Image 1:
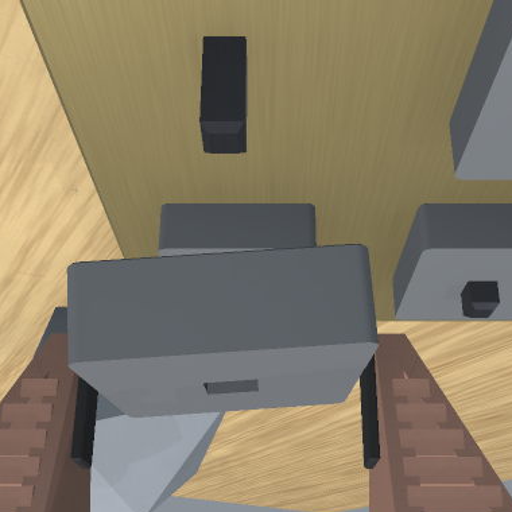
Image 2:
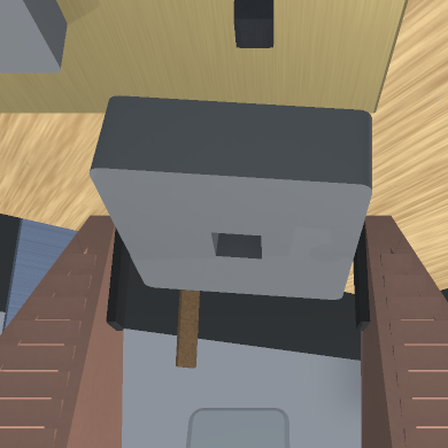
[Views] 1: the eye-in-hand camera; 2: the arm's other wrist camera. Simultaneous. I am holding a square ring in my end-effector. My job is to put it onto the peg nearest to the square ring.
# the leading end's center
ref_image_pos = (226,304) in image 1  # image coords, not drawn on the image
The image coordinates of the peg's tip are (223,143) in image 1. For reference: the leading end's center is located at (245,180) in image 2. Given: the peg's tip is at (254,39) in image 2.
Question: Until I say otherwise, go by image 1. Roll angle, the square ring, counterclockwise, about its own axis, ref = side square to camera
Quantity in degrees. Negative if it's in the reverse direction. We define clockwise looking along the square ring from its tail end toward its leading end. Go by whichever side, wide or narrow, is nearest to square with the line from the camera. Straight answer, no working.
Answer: 2

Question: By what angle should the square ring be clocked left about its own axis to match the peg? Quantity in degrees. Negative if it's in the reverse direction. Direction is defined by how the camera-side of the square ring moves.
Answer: 0

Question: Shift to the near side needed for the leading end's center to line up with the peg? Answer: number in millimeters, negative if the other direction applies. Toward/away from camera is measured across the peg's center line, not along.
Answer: 0

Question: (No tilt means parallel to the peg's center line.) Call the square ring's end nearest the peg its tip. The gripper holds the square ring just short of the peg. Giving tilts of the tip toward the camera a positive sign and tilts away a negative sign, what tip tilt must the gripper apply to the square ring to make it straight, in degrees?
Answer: -7°

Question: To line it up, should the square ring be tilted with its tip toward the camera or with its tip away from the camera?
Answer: Tilt it 7° with its tip away from the camera.

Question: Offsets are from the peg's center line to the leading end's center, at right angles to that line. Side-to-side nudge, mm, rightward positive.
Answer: -1 mm

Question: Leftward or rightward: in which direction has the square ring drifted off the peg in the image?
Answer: Rightward

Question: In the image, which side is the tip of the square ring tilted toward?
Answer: Left

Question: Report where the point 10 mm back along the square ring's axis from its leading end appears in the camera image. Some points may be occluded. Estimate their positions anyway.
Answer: (231,374)

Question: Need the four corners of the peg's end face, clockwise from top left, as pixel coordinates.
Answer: (207,133), (237,133), (238,153), (210,153)

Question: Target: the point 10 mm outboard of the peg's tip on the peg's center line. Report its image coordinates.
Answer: (222,198)

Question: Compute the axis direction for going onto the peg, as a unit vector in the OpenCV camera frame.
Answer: [0.00, -0.95, 0.32]

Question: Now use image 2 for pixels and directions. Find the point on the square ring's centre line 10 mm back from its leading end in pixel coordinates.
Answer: (238,235)

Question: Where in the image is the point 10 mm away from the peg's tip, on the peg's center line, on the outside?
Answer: (253,87)

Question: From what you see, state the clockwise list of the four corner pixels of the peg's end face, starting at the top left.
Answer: (240,29), (266,29), (266,48), (242,48)

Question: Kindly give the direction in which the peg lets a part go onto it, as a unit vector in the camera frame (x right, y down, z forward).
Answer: [0.00, -0.95, 0.32]

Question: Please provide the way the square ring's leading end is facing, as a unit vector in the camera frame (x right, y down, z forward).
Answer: [0.07, -0.90, 0.43]

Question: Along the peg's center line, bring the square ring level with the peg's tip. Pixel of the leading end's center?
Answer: (248,39)

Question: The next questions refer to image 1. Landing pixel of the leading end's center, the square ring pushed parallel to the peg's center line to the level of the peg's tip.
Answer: (230,143)

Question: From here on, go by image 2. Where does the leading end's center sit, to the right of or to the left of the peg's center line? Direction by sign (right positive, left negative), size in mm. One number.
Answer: -1

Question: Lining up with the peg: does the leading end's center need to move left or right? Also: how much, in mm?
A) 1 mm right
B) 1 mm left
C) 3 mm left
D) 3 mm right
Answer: A
